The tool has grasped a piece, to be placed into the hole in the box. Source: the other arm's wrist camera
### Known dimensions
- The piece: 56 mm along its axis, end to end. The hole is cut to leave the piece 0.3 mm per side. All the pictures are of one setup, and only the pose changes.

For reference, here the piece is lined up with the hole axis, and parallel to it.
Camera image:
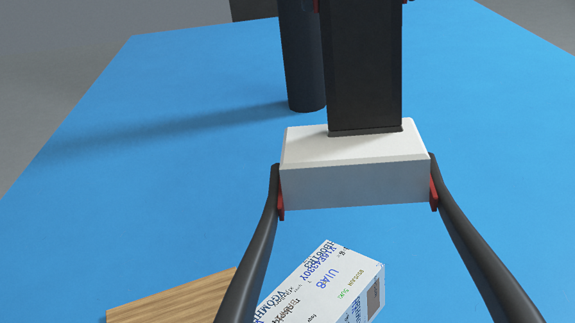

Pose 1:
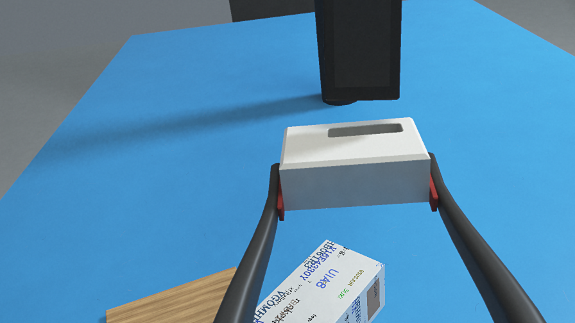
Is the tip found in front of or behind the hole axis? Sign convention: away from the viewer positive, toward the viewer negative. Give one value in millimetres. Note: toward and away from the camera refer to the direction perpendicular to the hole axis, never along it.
+4.0
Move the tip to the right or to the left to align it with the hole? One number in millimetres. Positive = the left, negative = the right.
-0.4
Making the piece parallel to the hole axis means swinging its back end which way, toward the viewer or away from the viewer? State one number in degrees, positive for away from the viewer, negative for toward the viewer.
-10
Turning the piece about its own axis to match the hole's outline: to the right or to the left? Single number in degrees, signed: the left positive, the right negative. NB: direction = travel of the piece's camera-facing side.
-5
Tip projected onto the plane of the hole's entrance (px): (363, 125)

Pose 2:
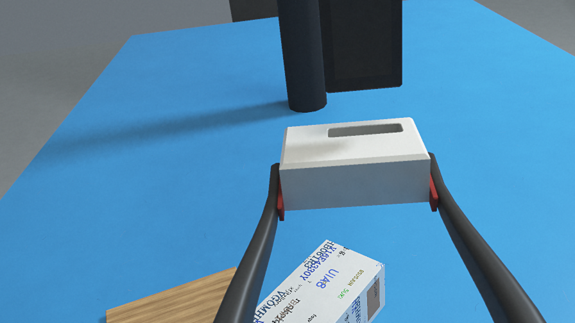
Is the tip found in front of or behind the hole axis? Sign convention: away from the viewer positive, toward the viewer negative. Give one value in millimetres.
+0.1
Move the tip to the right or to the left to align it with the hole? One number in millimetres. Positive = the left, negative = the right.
+0.1
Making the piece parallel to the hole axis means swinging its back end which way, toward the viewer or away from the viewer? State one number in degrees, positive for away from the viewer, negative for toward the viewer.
0
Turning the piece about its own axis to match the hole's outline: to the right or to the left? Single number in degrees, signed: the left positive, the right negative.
0
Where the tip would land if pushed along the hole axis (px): (364, 129)

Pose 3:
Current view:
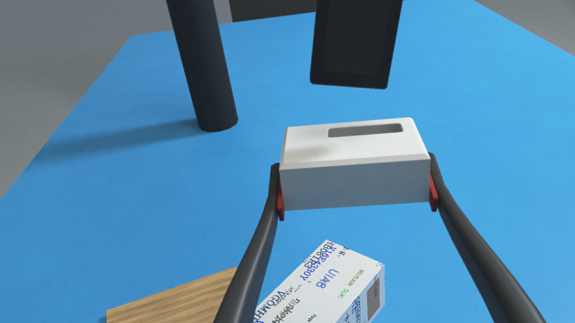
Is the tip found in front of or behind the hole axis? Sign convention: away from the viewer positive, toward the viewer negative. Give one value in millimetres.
-2.6
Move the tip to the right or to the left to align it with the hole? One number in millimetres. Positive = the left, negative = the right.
-5.1
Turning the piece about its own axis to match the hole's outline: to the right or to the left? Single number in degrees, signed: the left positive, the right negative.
+2
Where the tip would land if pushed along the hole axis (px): (350, 133)

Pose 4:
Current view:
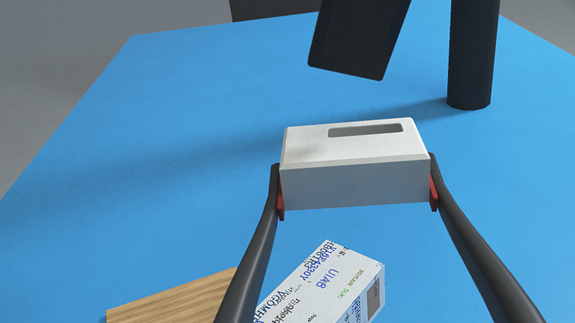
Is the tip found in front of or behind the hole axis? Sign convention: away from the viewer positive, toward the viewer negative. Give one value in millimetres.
+0.1
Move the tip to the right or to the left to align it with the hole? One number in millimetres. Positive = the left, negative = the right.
-5.9
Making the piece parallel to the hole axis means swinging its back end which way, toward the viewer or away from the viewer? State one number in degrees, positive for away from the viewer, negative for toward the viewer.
+12
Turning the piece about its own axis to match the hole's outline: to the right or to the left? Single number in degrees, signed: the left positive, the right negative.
-2
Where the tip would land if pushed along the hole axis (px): (347, 130)

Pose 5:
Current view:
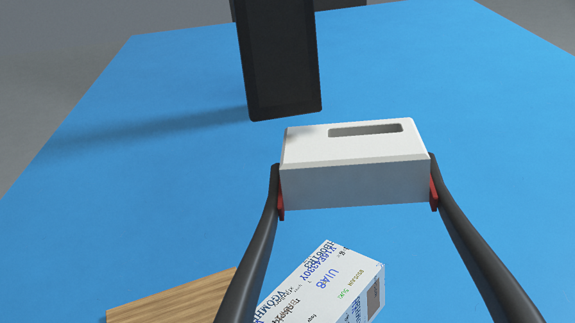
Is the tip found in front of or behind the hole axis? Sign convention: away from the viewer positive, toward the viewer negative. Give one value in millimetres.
+0.8
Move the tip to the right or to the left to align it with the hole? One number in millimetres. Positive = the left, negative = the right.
-27.7
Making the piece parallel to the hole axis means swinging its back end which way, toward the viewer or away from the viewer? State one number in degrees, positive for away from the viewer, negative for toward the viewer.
-5
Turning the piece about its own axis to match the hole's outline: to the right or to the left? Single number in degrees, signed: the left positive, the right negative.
+14
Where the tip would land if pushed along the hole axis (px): (288, 135)
